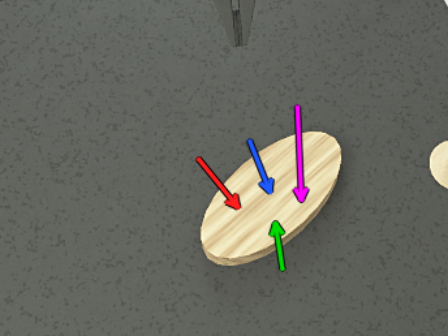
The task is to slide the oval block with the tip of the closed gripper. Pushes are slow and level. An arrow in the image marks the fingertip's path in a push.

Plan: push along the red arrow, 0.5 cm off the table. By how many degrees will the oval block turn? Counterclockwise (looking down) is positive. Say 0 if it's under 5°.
16
